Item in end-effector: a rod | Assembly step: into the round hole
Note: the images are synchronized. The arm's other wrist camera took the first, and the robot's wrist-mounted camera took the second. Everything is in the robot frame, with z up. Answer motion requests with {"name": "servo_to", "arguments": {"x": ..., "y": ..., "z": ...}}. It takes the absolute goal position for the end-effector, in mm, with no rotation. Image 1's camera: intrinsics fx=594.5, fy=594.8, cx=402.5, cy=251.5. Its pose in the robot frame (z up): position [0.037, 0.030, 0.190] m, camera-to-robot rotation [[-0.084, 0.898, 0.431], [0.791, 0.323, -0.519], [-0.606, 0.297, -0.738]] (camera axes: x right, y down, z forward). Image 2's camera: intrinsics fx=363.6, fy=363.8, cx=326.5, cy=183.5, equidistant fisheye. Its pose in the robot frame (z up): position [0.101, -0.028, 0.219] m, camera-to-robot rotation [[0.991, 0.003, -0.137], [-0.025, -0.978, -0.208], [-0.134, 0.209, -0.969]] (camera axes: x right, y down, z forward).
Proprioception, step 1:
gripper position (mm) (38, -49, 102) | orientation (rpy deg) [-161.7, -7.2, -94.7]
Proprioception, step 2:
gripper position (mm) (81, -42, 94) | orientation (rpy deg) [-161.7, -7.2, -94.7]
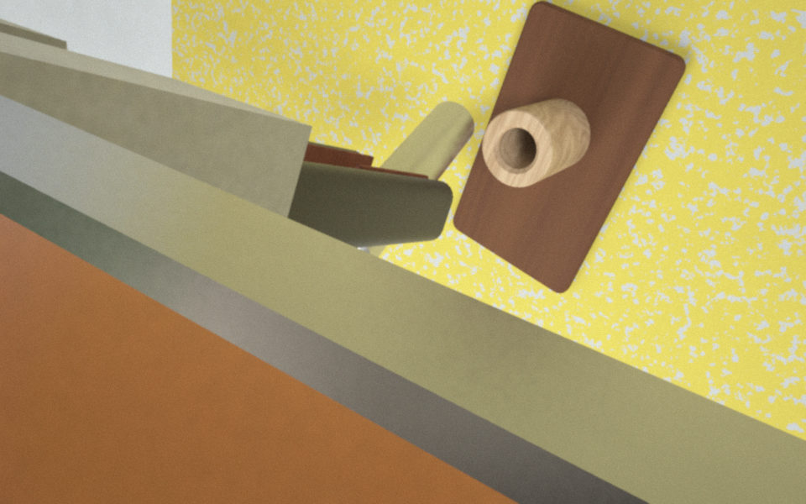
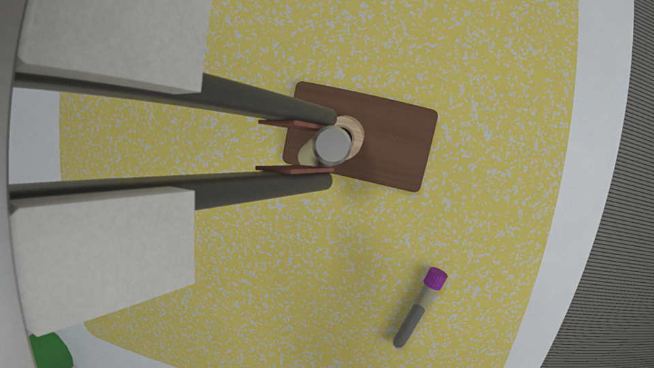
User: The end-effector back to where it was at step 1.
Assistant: {"name": "servo_to", "arguments": {"x": 38, "y": -49, "z": 102}}

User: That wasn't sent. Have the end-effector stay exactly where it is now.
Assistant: {"name": "servo_to", "arguments": {"x": 81, "y": -42, "z": 94}}

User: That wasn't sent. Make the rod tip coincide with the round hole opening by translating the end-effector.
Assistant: {"name": "servo_to", "arguments": {"x": 92, "y": -36, "z": 67}}

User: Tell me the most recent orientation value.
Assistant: [-161.7, -7.2, -94.7]
